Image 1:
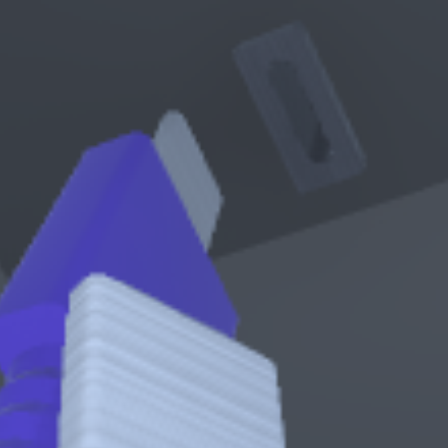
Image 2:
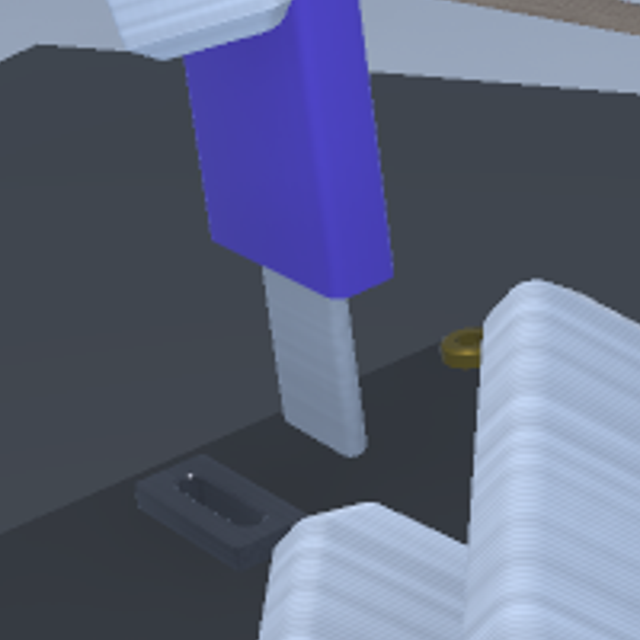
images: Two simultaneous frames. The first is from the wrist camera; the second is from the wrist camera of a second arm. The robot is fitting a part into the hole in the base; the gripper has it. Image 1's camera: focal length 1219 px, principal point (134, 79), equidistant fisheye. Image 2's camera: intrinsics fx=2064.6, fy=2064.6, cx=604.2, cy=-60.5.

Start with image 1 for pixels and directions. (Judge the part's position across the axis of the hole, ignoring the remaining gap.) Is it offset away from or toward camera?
Away
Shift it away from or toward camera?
Toward
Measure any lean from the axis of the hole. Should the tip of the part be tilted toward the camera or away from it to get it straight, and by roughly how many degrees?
Toward the camera, 2.7°
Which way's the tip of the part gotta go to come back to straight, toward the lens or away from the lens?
Toward
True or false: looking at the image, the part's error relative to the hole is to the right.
False
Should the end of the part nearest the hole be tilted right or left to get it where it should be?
right
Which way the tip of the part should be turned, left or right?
It should be turned to the right.
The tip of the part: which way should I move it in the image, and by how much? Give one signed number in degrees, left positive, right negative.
-1.7°
